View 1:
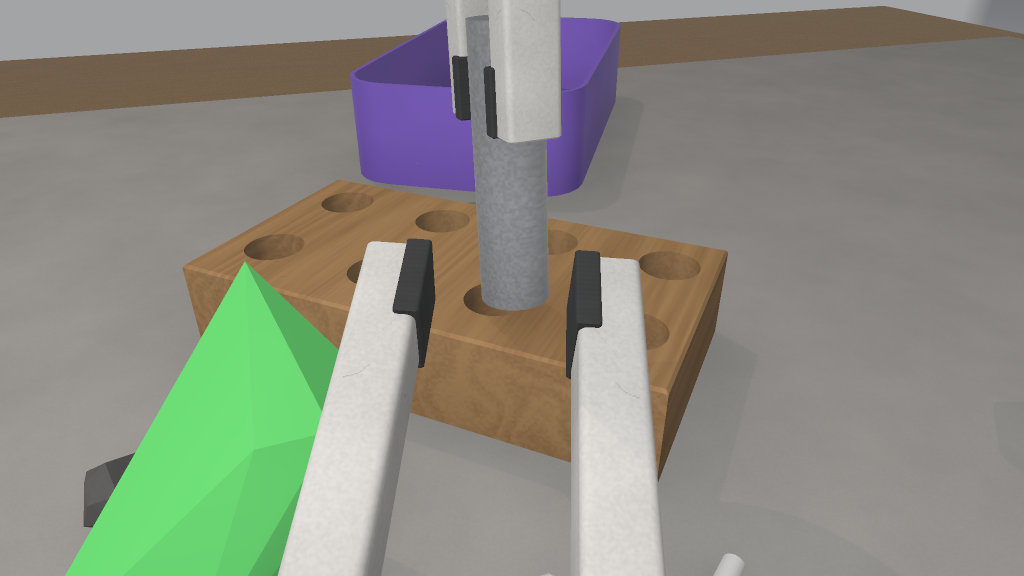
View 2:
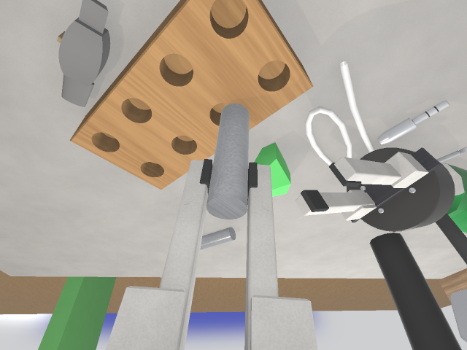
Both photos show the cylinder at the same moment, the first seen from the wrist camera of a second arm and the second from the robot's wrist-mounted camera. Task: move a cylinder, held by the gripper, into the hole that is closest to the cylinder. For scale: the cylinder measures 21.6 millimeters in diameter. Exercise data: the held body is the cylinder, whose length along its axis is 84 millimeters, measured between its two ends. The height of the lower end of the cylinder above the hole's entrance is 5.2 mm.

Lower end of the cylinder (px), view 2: (235, 115)

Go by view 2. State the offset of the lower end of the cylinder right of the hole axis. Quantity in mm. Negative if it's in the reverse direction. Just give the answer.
8.8

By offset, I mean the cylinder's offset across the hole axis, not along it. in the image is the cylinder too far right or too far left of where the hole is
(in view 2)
too far right
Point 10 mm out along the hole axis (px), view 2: (223, 122)
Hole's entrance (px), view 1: (496, 298)

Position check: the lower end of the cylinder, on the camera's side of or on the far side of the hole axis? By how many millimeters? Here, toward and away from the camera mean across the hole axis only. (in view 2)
Camera's side, 2.6 mm

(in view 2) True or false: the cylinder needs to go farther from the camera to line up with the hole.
True
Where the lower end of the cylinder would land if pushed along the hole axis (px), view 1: (515, 309)

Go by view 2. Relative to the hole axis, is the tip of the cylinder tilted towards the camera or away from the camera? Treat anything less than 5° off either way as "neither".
neither
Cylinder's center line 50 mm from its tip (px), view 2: (230, 162)
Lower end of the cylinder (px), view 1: (515, 295)

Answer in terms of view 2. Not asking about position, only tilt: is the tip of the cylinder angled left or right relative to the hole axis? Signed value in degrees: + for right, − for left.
5
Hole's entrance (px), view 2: (223, 115)
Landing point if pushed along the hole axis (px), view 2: (234, 112)
